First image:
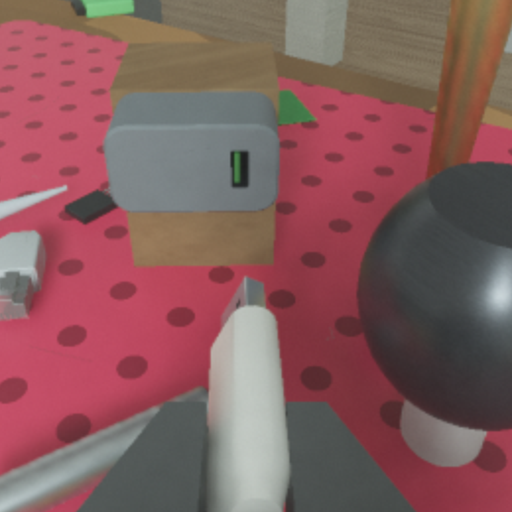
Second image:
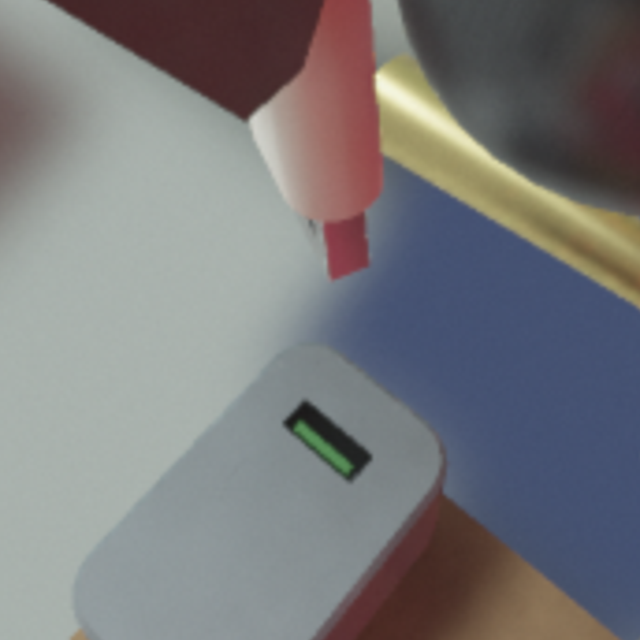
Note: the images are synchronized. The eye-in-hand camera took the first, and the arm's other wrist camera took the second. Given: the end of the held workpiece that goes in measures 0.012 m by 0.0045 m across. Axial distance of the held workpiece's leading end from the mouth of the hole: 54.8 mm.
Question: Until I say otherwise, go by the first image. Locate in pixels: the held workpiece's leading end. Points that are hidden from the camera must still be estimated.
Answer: x=242, y=299
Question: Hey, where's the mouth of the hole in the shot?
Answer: x=239, y=169
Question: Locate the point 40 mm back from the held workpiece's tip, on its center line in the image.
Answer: x=246, y=455
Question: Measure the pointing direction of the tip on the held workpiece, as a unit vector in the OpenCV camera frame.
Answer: [-0.02, -0.49, 0.87]
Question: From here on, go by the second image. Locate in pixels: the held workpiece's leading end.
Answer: x=326, y=229
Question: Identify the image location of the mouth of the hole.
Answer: x=327, y=440
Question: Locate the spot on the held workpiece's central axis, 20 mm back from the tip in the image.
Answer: x=308, y=98
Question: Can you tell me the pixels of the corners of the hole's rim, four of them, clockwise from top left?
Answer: x=305, y=397, x=374, y=456, x=350, y=485, x=280, y=424
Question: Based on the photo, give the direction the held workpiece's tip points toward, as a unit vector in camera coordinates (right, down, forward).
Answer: [0.11, 0.71, 0.69]
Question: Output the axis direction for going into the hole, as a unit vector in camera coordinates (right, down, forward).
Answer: [0.03, 0.66, 0.75]
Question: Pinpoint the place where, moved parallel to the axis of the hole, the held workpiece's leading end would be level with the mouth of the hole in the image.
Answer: x=326, y=439
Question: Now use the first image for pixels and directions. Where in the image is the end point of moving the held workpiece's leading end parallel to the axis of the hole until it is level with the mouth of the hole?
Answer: x=239, y=169
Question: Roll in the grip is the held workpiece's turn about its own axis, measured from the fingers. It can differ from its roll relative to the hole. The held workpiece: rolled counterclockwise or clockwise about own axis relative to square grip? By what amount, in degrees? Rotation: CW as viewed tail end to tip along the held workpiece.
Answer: clockwise, 26°
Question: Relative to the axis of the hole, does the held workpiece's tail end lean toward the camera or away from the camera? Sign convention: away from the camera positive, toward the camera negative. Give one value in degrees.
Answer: -6
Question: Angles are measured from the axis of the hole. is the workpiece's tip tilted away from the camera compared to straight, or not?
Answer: yes
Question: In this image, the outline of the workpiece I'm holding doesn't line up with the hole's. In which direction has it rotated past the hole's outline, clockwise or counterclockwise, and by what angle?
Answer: Clockwise, 27°.
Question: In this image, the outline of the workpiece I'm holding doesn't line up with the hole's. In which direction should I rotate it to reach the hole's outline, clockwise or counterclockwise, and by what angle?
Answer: Counterclockwise, 27°.
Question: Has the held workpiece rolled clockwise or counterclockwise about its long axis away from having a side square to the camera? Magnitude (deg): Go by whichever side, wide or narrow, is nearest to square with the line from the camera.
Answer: clockwise, 27°
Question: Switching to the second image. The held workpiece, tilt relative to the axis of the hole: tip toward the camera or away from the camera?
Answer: toward
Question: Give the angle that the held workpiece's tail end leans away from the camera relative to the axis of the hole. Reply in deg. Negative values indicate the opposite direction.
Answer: 4
